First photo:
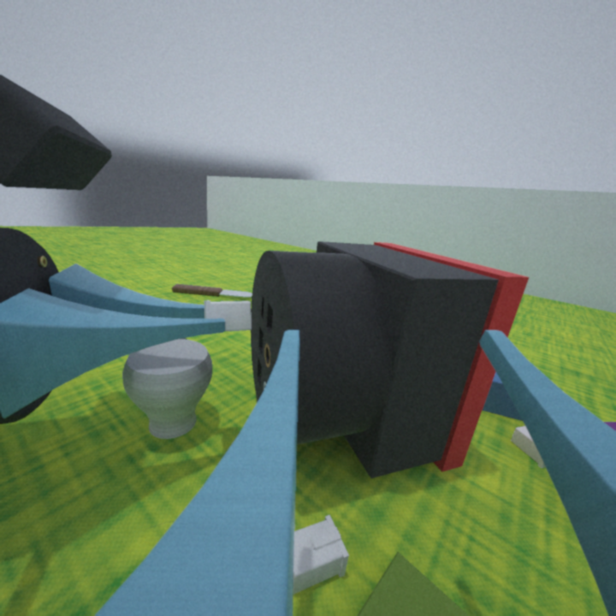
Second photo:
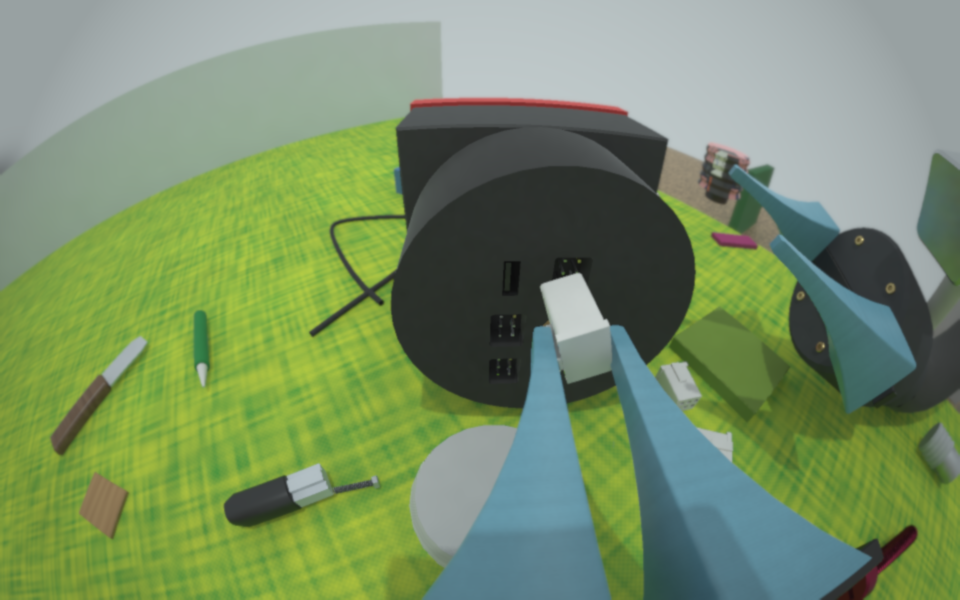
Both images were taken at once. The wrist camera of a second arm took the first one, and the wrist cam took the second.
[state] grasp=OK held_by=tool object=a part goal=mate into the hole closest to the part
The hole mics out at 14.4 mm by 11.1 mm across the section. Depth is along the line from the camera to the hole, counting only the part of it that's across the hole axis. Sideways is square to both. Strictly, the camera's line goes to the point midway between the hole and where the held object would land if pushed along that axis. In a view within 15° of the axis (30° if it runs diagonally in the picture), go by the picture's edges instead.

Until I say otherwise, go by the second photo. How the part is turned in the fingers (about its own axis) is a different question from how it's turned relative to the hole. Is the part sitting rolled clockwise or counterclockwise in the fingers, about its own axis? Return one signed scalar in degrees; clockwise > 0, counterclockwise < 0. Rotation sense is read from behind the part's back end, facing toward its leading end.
-18.1
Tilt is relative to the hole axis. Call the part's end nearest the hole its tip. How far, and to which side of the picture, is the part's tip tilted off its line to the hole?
2.8° to the left
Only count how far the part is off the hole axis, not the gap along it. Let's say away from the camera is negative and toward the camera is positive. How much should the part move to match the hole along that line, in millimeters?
-2 mm
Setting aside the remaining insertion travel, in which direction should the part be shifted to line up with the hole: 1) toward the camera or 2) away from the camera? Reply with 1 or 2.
2
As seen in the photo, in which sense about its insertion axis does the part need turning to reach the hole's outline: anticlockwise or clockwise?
clockwise
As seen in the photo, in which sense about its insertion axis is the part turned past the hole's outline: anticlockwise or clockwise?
anticlockwise
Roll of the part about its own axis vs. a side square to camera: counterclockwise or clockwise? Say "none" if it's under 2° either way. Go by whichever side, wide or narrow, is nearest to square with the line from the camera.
clockwise
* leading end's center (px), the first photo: (248, 315)
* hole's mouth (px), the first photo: (269, 319)
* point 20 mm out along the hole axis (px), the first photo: (228, 320)
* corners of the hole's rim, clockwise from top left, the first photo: (268, 302), (273, 309), (271, 336), (266, 327)
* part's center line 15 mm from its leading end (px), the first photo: (217, 316)
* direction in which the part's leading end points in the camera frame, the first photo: [0.92, -0.03, 0.40]
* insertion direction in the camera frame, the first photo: [0.94, -0.02, 0.35]
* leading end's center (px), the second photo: (564, 298)
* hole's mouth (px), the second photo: (570, 278)
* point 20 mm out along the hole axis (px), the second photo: (588, 326)
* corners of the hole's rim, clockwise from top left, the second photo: (555, 257), (593, 257), (584, 297), (549, 298)
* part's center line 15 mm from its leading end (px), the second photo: (580, 338)
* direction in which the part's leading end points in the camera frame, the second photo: [-0.08, -0.63, 0.77]
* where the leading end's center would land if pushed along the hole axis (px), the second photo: (557, 276)
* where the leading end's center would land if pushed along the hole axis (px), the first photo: (267, 314)
